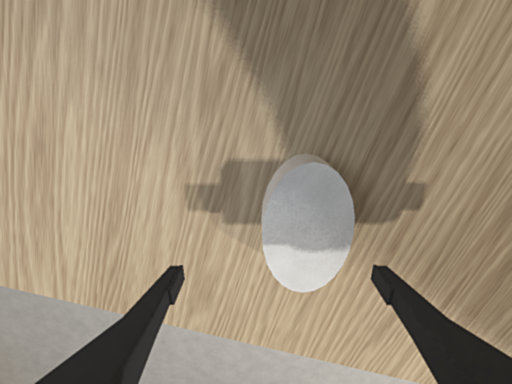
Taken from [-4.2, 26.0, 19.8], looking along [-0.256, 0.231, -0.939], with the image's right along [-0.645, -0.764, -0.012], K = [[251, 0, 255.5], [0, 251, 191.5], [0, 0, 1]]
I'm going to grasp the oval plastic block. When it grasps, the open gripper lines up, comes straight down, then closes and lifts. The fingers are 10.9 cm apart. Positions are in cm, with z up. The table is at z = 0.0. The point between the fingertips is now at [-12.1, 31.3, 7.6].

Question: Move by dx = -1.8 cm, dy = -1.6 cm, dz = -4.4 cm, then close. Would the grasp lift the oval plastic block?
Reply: No.

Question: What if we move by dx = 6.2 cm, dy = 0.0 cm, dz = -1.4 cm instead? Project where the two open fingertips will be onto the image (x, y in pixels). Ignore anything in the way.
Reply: [114, 188] and [304, 186]

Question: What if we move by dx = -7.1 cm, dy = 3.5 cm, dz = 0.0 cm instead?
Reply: [222, 364] and [381, 365]

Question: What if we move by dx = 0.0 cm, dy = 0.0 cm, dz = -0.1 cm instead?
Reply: [184, 270] and [370, 270]

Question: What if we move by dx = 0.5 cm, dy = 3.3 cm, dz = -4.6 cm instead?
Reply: [167, 252] and [306, 252]
